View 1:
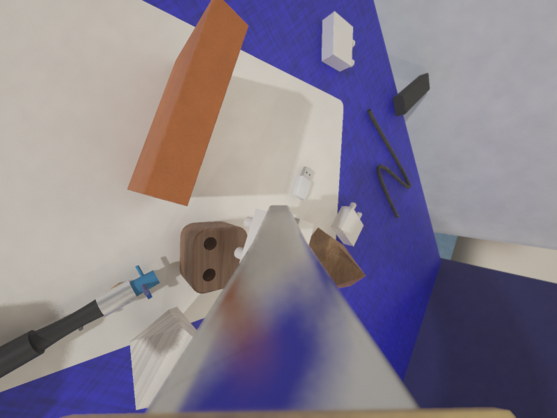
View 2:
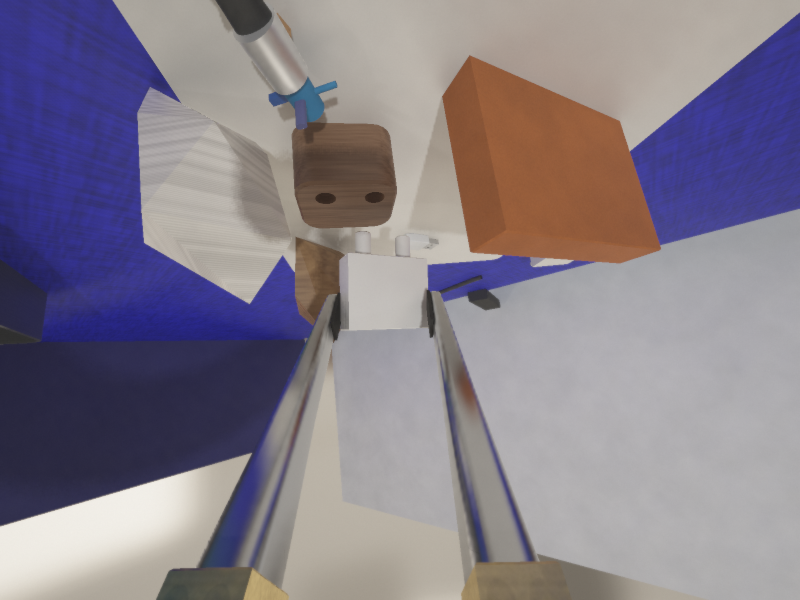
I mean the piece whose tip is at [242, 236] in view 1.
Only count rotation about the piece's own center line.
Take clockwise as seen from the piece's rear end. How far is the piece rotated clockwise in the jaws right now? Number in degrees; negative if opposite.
+26
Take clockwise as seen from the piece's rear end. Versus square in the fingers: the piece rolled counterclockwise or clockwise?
Clockwise
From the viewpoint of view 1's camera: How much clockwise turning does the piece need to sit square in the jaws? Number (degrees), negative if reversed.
-26
